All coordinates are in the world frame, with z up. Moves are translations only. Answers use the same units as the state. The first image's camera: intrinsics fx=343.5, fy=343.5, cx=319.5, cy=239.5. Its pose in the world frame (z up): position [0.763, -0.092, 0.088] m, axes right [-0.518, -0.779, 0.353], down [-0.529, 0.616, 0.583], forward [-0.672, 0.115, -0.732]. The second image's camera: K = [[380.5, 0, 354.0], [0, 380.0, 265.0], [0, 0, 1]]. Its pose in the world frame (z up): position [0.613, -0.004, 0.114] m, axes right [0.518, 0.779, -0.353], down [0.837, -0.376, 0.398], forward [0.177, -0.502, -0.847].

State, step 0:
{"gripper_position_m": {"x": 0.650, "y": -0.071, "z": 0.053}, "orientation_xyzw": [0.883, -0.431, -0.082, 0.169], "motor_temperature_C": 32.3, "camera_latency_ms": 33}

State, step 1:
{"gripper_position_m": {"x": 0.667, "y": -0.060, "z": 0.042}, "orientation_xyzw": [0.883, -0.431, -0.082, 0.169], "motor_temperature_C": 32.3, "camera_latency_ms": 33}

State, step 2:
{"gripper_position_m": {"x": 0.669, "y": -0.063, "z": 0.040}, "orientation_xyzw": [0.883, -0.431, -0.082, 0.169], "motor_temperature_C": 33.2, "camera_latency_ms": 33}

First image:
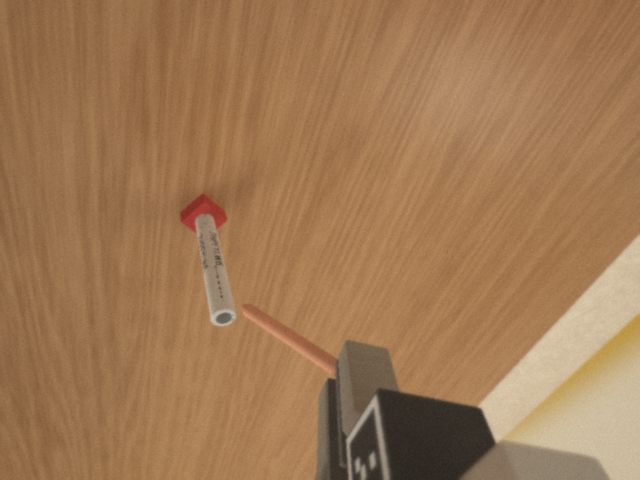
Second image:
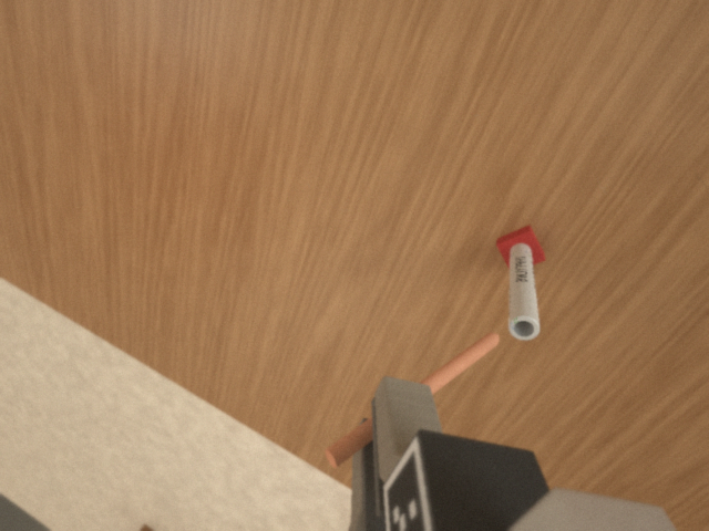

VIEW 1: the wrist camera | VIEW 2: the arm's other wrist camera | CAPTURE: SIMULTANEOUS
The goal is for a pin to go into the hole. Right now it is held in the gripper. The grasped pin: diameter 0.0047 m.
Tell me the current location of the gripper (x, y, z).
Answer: {"x": 0.669, "y": -0.063, "z": 0.040}
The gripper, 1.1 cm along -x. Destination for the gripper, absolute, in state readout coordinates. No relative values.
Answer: {"x": 0.658, "y": -0.063, "z": 0.040}
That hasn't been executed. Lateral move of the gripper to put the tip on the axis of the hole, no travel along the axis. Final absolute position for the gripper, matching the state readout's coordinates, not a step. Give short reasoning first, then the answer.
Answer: Now at {"x": 0.669, "y": -0.063, "z": 0.040}
Move by {"x": 0.001, "y": 0.009, "z": 0.000}
x: 0.669 + 0.001 = 0.670
y: -0.063 + 0.009 = -0.054
z: 0.040 + 0.000 = 0.040
Final answer: {"x": 0.670, "y": -0.054, "z": 0.040}
